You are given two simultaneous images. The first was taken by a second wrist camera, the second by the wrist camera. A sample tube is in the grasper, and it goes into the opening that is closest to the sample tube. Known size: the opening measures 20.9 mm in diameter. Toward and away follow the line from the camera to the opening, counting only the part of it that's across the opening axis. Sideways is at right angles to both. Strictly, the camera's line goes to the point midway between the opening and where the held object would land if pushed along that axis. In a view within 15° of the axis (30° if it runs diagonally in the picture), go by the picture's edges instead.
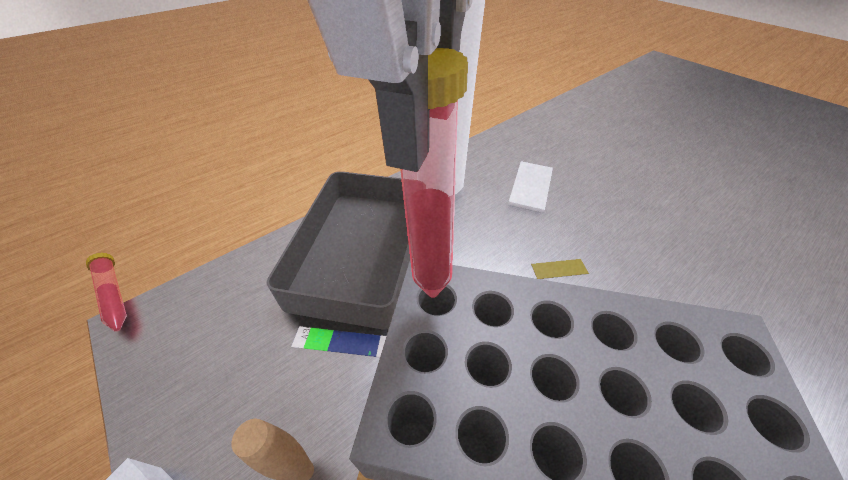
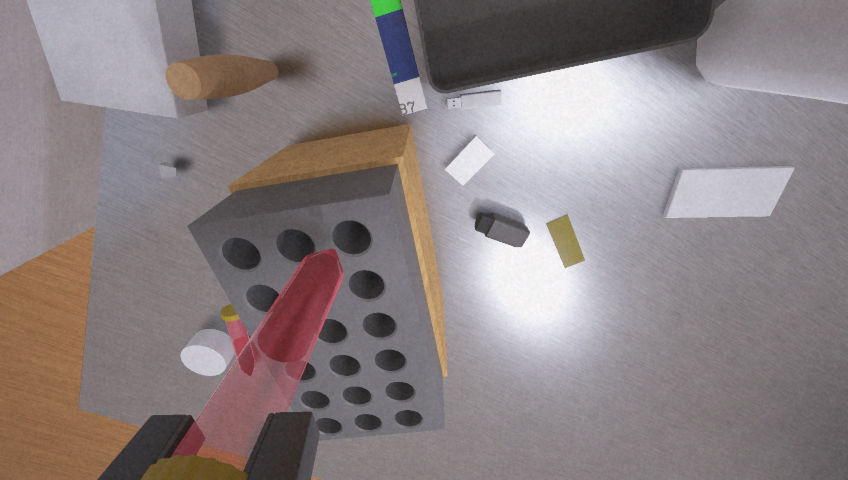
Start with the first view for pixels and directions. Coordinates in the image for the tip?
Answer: (432, 293)
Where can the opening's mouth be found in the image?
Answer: (436, 298)
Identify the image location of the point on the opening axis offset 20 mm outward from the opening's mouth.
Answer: (437, 277)
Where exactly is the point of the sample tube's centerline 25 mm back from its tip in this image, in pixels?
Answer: (431, 264)
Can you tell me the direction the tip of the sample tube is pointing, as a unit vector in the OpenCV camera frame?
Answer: [0.04, 0.68, 0.73]
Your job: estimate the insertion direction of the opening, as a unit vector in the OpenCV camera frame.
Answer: [0.00, 0.67, 0.74]
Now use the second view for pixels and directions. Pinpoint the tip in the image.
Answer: (331, 252)
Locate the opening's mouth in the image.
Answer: (351, 238)
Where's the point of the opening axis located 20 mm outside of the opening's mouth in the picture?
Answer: (342, 258)
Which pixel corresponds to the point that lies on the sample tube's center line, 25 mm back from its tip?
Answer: (317, 280)
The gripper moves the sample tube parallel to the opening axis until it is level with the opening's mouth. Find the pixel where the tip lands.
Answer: (338, 238)
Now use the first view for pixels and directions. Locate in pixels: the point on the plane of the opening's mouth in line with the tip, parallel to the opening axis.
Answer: (432, 307)
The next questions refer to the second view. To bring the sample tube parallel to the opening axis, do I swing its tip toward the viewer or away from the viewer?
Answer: Toward
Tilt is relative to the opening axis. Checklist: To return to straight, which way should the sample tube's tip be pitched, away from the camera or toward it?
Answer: The tip should be pitched 2° toward the camera.
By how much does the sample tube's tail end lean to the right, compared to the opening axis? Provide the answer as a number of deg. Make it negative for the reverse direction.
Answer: -1
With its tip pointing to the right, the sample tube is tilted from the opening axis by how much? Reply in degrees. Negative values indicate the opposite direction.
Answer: +1
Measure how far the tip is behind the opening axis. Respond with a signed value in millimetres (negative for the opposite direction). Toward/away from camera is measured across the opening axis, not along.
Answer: +3.1
